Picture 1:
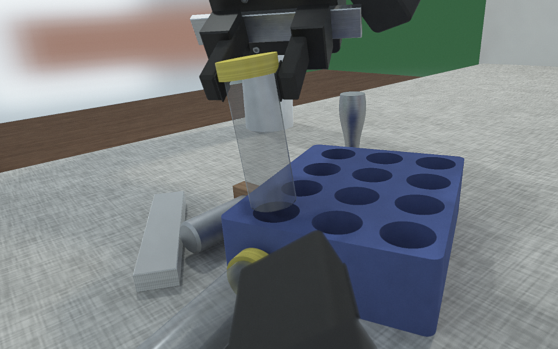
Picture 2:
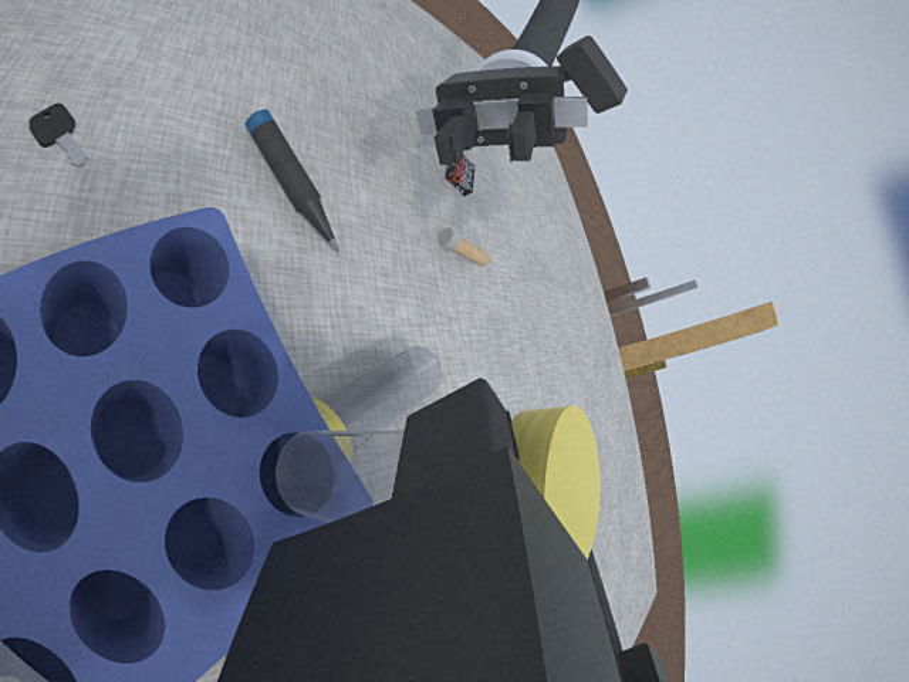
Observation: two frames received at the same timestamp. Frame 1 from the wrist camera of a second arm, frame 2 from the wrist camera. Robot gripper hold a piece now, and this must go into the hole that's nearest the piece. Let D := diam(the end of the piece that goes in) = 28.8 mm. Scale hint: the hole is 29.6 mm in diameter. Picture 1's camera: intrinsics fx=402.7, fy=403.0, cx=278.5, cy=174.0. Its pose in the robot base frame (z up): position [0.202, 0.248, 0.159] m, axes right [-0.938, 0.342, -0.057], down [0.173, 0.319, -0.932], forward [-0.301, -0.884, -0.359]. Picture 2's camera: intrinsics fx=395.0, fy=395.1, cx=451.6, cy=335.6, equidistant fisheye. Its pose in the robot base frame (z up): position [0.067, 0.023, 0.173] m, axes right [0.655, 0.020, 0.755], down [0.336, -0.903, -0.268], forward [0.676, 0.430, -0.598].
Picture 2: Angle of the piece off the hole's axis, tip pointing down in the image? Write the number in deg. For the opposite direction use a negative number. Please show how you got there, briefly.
Tip at (311, 473)
50 mm back along its center line: (427, 487)
If it were straight, that would be at (415, 470)
The difference has a component of 17.0 px down in the image
At about 4.07 px/mm, that's 17.0 / 4.07 = 4.2 mm
Its tail end leans asin(4.2 / 50) = 5° that way, so its tip points up in the image
=> -5

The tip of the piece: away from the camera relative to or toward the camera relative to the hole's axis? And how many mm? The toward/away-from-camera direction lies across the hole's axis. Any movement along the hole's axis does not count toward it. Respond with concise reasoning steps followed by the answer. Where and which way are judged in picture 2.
Picture 2: tip at (311, 473), hole at (298, 474)
Picture 1: tip at (273, 202), hole at (276, 211)
Let g be the gap along the axis, d the offset away from picture 2's camera, and s the offset downward in picture 2
s ≈ -0.5 mm
In picture 2 it looks 4.4 mm out along the axis: 0.46 g + 0.89 d = 4.4
In picture 1 it looks 5.4 mm out along the axis: 0.9 g - 0.19 d + 0.4 s = 5.4
Solving: g = 6.6 mm, d = 1.6 mm
=> Away, 1.6 mm

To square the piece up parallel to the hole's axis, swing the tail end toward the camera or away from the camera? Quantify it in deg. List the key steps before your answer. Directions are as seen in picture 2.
If it were straight, the piece would be seen about 29° from end-on
It's seen about 34° from end-on
Its tail end leans 34 - 29 = 5° away from the camera, so its tip points toward the camera
=> Toward, 5°
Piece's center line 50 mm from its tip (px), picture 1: (258, 124)
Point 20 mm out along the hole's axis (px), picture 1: (274, 182)
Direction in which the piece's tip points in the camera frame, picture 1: [0.17, 0.93, 0.32]
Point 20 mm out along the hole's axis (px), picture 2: (328, 474)
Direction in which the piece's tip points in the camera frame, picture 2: [-0.81, 0.17, 0.56]
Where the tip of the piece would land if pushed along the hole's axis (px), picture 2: (302, 473)
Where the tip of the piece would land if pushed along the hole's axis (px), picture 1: (274, 212)
